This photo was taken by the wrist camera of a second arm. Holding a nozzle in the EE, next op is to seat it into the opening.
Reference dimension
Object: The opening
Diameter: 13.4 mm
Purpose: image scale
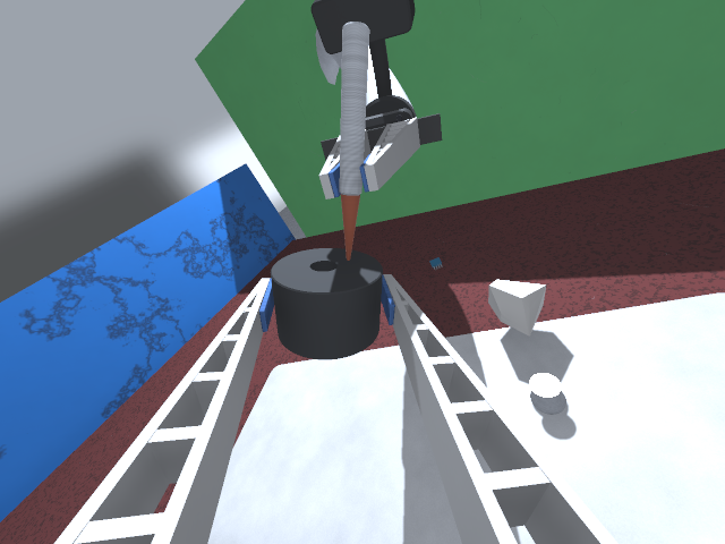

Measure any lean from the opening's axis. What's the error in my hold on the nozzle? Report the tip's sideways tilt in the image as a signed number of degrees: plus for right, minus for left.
-2°
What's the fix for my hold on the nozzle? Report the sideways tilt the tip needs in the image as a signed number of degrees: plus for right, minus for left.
2°
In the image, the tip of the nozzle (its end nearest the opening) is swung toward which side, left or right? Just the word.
left
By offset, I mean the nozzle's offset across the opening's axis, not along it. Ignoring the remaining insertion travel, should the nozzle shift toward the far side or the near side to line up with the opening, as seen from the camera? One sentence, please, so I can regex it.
It should shift toward the near side.
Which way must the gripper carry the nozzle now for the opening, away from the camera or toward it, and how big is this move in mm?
Toward the camera, 5 mm.
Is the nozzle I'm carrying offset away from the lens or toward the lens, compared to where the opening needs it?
It's offset away from the lens.
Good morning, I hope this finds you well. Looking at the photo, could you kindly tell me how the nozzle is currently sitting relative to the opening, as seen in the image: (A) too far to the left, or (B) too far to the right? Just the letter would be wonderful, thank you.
B
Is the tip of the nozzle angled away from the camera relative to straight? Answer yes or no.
no
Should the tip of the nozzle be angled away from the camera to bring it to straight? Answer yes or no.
yes
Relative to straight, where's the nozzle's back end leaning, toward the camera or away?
It's leaning away from the camera.
